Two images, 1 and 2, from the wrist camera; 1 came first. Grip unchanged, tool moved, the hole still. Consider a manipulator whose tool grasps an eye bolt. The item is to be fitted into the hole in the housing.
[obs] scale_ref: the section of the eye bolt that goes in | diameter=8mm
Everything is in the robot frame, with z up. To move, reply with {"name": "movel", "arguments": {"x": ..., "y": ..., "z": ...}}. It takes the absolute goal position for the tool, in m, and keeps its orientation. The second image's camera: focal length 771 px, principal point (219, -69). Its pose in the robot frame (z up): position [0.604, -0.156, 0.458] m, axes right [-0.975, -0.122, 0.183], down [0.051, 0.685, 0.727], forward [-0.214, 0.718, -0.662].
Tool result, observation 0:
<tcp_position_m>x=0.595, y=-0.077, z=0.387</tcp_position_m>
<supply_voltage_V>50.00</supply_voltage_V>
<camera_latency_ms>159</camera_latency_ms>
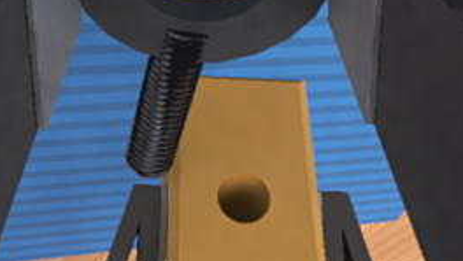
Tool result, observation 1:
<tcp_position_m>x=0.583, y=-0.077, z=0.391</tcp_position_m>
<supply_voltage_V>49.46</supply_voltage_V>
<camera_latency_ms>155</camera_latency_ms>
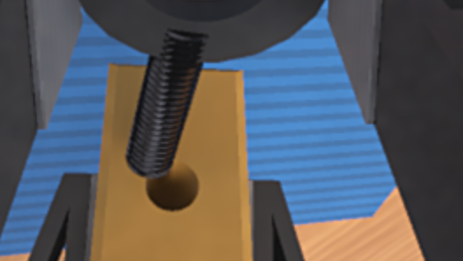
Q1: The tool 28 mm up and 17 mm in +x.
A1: {"name": "movel", "arguments": {"x": 0.600, "y": -0.077, "z": 0.419}}
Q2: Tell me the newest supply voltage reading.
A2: 49.46 V
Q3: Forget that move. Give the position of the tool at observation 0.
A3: x=0.595, y=-0.077, z=0.387
